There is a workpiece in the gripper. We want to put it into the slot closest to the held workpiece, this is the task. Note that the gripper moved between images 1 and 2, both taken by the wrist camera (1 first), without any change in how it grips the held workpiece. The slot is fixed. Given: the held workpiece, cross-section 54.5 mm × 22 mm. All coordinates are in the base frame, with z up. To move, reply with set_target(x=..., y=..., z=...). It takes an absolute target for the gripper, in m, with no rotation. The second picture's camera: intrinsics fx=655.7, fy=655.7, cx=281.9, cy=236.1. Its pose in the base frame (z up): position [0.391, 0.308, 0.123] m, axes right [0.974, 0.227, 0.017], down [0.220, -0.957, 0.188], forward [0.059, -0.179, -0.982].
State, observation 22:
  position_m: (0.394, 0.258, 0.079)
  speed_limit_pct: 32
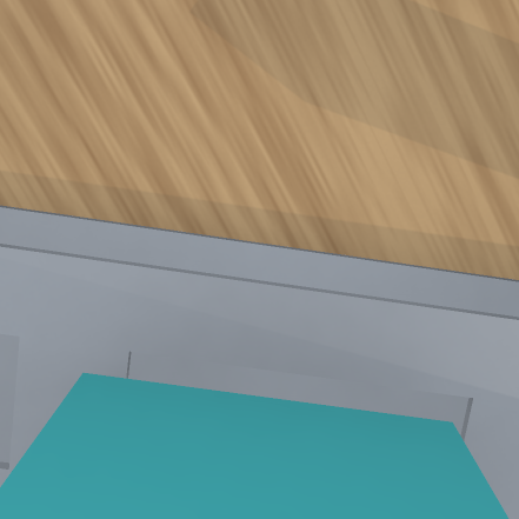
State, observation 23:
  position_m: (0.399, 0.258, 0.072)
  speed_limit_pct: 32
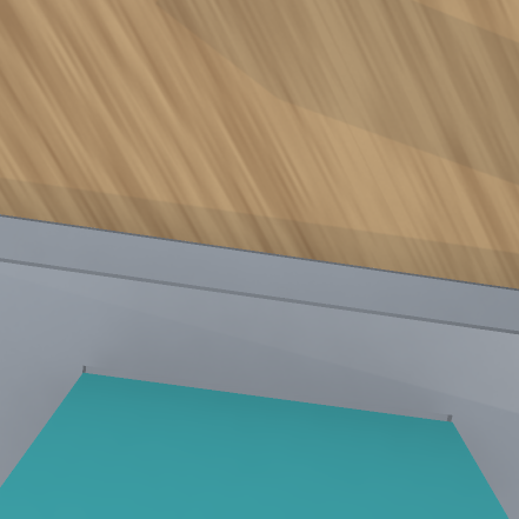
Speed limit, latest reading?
32%
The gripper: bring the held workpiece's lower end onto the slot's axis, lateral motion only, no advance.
set_target(x=0.399, y=0.258, z=0.072)
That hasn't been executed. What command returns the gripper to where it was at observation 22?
set_target(x=0.394, y=0.258, z=0.079)
